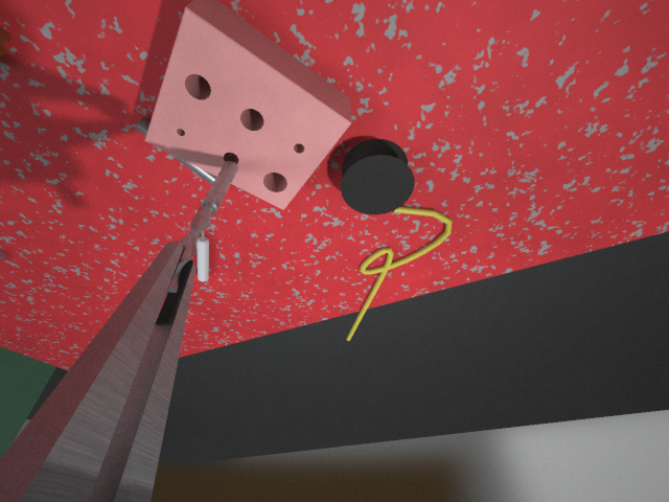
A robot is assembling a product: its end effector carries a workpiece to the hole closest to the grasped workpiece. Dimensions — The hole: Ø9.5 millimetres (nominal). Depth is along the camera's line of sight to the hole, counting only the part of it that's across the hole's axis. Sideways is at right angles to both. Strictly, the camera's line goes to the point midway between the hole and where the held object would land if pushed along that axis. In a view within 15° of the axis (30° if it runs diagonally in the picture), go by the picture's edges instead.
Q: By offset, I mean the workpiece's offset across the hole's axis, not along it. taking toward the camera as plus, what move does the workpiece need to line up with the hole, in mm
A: +3 mm
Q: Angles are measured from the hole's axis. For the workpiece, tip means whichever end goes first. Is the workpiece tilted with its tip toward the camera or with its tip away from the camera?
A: It's tilted 3° with its tip away from the camera.
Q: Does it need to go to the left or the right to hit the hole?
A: left
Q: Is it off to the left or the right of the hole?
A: right
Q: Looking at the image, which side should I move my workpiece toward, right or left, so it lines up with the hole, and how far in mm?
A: Left, 2 mm
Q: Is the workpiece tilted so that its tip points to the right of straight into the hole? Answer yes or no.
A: yes
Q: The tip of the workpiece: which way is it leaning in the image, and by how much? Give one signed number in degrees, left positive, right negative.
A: -4°
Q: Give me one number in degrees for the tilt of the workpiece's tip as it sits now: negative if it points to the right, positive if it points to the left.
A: -4°
